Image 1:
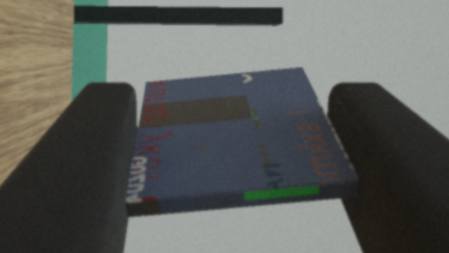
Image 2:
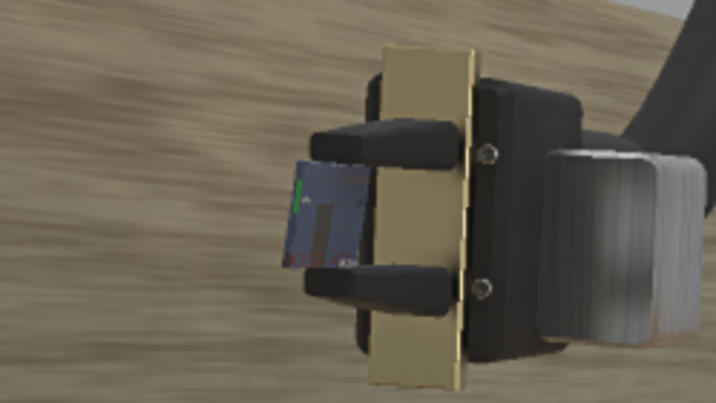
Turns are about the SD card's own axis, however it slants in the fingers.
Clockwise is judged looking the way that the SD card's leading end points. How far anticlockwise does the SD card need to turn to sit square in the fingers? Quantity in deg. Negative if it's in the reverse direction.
-6
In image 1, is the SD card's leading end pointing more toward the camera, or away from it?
away
